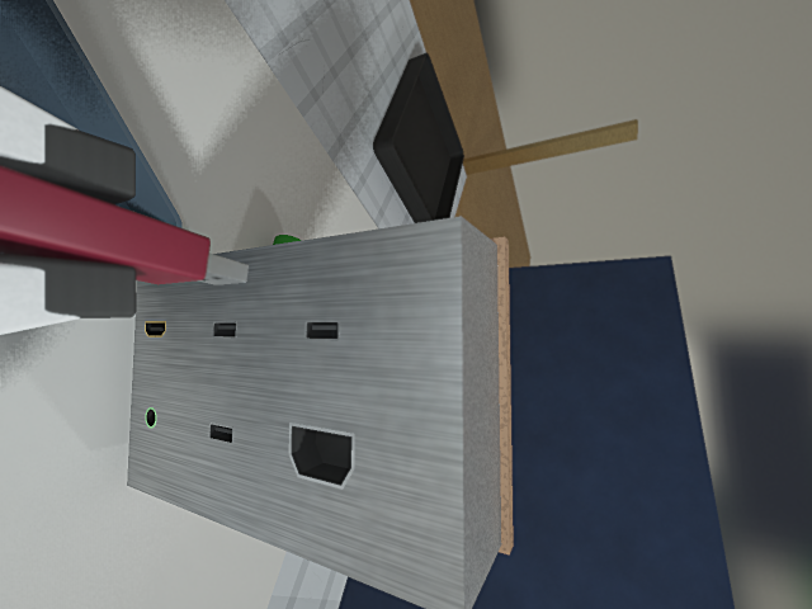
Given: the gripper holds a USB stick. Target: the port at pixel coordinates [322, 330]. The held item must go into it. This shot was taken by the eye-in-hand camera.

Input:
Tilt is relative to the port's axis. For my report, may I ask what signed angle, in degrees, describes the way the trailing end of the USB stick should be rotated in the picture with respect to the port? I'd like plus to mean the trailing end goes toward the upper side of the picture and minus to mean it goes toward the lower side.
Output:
-6°
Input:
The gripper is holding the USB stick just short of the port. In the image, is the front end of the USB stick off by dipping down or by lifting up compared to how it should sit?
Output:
down
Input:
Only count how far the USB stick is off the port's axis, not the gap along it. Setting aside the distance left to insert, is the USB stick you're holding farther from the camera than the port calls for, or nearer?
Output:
Farther
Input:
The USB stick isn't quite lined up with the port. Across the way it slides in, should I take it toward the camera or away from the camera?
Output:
toward
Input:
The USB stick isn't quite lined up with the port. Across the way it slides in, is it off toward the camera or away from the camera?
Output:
away
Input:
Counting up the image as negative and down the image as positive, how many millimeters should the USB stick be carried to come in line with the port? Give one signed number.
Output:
+13.4 mm
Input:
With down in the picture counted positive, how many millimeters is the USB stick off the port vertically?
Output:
-13.4 mm
